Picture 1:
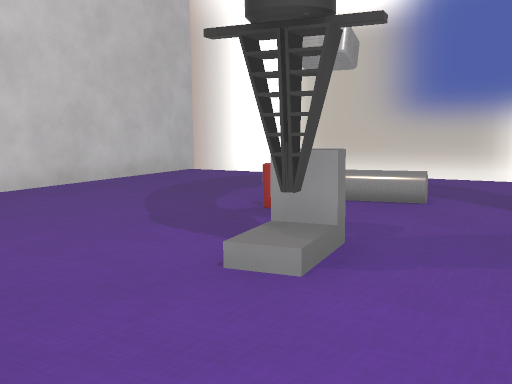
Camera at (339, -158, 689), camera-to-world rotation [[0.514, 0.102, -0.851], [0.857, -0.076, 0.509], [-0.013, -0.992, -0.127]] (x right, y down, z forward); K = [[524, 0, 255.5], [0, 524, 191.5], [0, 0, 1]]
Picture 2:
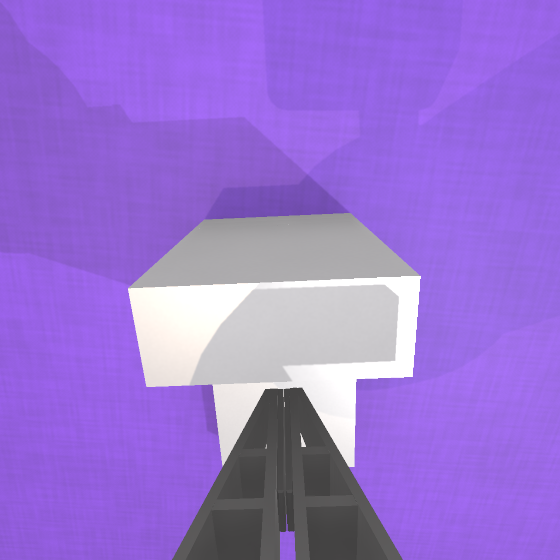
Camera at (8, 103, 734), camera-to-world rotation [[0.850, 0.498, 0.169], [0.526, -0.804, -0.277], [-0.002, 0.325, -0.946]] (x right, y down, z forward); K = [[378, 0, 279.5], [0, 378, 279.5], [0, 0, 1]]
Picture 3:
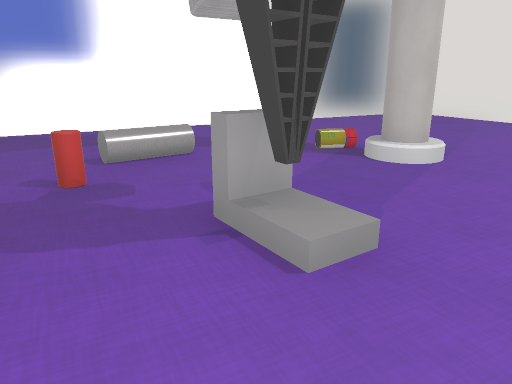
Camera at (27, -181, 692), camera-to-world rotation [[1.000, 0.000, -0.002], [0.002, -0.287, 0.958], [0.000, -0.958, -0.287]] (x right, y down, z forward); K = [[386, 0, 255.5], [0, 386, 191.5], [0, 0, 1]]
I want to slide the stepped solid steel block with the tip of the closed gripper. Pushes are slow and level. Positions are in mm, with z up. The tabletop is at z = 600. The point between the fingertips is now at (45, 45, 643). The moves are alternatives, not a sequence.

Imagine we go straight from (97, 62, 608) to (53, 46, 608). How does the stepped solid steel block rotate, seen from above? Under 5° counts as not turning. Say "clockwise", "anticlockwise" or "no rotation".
clockwise

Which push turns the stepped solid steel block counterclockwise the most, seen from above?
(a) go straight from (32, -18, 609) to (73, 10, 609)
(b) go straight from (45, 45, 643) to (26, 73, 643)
(a)

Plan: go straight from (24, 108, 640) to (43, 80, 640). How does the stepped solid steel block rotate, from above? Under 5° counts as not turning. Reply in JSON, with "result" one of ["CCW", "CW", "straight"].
{"result": "CW"}
